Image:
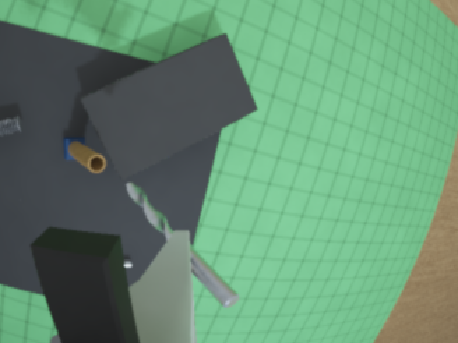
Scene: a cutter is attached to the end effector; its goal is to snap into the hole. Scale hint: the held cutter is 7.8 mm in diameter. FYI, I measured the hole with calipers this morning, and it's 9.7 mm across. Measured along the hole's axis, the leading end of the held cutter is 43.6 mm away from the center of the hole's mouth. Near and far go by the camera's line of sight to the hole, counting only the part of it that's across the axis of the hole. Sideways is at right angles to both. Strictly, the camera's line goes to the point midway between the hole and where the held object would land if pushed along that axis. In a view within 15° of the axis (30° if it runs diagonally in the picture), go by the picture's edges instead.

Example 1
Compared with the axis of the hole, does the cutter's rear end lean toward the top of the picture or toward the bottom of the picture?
Down
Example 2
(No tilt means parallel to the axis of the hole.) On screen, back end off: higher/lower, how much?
Lower, 16°
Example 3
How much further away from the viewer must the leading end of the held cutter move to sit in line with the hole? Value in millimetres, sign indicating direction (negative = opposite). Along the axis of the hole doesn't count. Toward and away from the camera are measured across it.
-3.4
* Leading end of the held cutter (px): (131, 185)
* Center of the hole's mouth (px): (96, 163)
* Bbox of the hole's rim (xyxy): [89, 156, 103, 171]
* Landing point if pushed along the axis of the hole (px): (101, 166)
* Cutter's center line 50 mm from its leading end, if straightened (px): (190, 219)
